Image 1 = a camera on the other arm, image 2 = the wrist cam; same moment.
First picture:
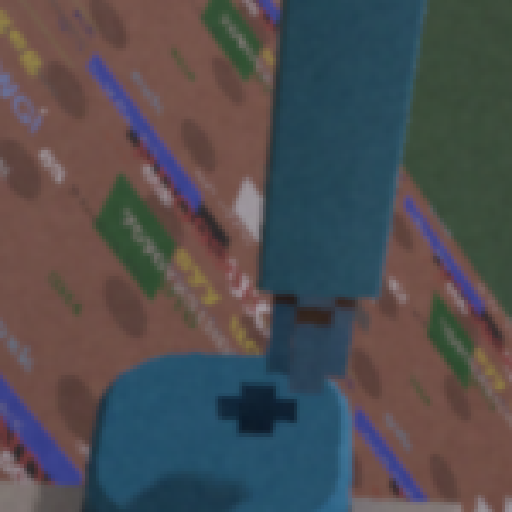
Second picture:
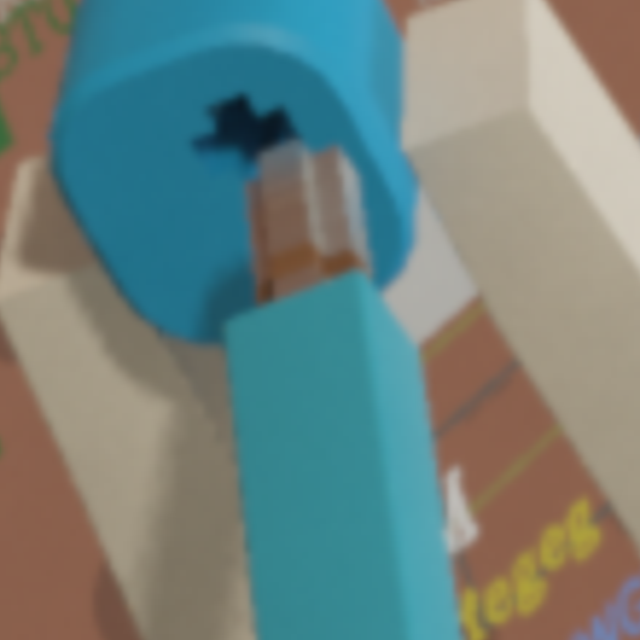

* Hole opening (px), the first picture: (256, 409)
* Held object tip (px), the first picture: (306, 362)
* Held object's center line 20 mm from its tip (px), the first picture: (325, 204)
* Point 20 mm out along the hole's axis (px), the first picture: (266, 214)
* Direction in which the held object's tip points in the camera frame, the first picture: [-0.11, 0.70, 0.70]
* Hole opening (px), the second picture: (246, 141)
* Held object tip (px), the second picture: (300, 176)
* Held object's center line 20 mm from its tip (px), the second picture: (329, 405)
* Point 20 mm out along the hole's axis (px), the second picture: (225, 309)
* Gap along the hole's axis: 0.006 m
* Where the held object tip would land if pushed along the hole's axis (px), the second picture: (305, 130)
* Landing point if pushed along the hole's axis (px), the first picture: (302, 416)

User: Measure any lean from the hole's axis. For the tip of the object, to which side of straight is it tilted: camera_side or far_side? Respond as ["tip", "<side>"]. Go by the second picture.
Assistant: ["tip", "camera_side"]

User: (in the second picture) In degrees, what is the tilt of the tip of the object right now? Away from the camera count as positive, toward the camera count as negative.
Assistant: -12°

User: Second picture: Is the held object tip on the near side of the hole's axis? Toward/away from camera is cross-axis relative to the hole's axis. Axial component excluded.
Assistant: Yes

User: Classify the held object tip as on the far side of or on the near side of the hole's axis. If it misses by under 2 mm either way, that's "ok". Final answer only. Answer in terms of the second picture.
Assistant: ok

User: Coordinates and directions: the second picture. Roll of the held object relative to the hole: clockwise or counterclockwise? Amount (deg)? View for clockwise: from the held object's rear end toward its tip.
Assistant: Counterclockwise, 1 degree

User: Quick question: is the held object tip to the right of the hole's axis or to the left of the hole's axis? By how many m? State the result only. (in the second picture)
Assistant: Right, 0.004 m

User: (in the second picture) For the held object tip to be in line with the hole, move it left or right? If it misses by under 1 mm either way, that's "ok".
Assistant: Left

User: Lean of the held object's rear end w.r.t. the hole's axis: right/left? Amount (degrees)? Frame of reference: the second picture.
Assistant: Right, 9 degrees

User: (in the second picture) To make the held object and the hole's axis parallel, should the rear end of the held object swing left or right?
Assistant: Left
